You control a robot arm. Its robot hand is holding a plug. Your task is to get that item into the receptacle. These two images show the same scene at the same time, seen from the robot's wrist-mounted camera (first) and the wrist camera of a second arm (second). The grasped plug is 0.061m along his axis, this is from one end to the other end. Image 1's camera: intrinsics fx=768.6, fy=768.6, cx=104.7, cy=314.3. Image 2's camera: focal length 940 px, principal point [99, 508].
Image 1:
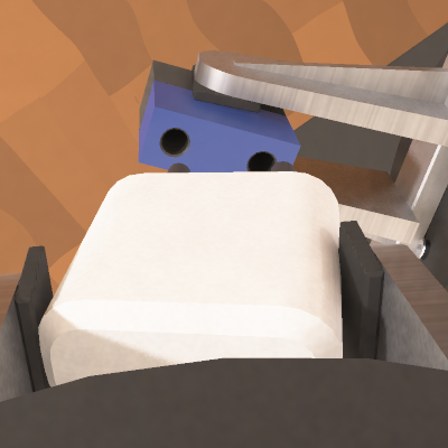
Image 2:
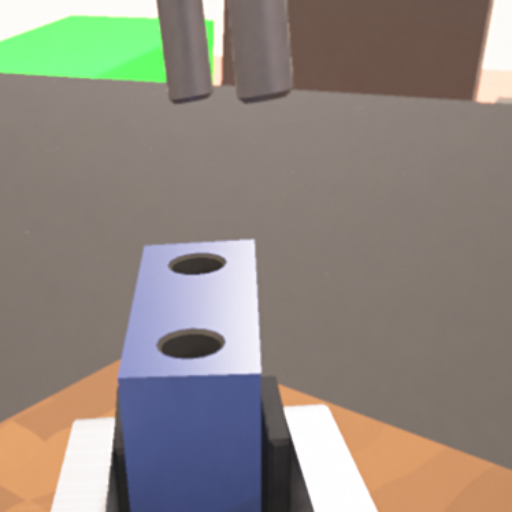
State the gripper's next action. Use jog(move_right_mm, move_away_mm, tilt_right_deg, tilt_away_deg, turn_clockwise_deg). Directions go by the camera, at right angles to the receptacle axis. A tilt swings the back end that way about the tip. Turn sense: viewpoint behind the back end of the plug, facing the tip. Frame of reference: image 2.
jog(-3.4, -0.3, 5, -10, 21)
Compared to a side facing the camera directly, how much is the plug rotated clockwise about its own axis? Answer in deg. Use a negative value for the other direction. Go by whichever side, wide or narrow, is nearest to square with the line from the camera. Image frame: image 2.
-19
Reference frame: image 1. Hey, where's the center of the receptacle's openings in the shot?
[218, 154]
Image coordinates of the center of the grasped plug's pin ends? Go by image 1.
[230, 172]
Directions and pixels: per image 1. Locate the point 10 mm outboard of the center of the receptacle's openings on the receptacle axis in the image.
[222, 172]
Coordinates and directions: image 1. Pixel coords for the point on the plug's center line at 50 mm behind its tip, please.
[192, 327]
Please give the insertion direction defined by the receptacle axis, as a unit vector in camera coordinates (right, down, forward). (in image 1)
[0.05, -0.53, 0.84]
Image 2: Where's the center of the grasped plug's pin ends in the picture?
[224, 100]
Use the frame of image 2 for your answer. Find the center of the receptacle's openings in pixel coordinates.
[194, 300]
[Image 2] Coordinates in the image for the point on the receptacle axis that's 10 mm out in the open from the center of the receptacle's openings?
[189, 199]
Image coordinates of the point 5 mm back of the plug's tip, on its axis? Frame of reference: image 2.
[218, 37]
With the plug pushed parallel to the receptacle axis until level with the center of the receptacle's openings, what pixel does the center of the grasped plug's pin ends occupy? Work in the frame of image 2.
[228, 296]
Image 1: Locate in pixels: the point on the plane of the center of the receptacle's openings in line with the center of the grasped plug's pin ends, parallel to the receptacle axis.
[222, 138]
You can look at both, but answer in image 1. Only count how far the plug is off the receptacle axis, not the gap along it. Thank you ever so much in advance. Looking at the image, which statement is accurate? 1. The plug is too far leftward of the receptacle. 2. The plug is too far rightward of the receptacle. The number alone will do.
2
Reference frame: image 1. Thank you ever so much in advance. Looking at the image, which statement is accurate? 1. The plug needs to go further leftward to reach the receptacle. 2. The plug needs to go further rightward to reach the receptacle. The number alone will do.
1
